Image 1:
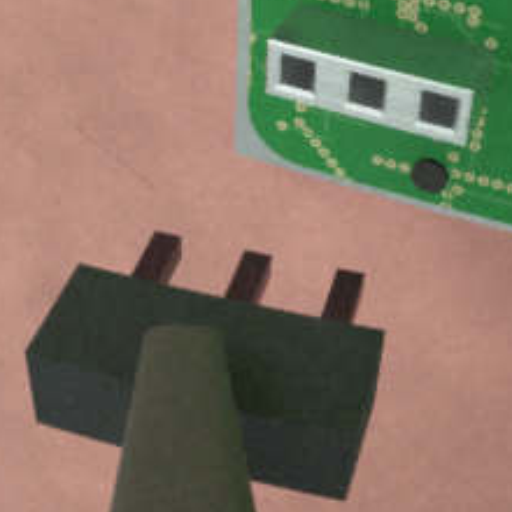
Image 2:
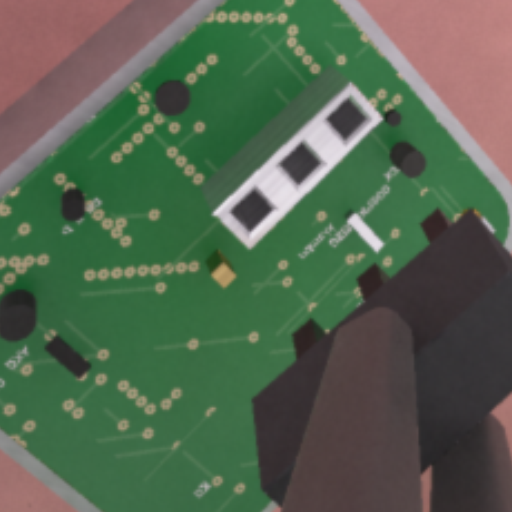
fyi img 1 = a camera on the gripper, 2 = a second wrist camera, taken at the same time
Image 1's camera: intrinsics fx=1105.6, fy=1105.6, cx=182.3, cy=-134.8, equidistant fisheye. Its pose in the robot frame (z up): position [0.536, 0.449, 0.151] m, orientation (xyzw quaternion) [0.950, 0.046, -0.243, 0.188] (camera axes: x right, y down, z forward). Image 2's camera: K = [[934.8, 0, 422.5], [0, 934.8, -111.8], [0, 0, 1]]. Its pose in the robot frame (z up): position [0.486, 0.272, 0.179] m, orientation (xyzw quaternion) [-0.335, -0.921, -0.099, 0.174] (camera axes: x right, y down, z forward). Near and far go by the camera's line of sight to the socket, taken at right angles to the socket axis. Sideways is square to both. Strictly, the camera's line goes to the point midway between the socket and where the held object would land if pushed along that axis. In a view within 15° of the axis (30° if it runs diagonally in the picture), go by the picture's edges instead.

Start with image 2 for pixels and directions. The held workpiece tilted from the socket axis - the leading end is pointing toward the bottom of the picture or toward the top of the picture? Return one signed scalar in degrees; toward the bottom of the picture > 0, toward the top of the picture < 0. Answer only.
-5
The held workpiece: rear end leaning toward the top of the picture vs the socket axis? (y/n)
No
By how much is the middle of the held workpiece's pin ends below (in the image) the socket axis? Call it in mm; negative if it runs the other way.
1.7
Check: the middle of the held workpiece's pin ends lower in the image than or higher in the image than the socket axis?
Lower
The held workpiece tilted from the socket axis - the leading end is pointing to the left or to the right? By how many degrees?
Right, 8 deg
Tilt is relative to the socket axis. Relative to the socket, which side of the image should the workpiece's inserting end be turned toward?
Left
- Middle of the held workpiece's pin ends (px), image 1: (257, 262)
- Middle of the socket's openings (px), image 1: (364, 94)
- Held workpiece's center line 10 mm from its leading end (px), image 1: (234, 316)
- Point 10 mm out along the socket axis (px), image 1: (341, 127)
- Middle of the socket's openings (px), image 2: (301, 165)
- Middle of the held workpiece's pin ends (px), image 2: (373, 278)
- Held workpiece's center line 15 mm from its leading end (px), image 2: (395, 341)
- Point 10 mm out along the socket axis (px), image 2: (316, 184)
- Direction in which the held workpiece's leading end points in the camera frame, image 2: [-0.25, -0.15, 0.96]
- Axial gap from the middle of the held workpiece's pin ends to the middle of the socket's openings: 43.4 mm
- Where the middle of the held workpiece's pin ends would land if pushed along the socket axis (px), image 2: (295, 175)
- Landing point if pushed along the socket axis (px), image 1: (376, 93)
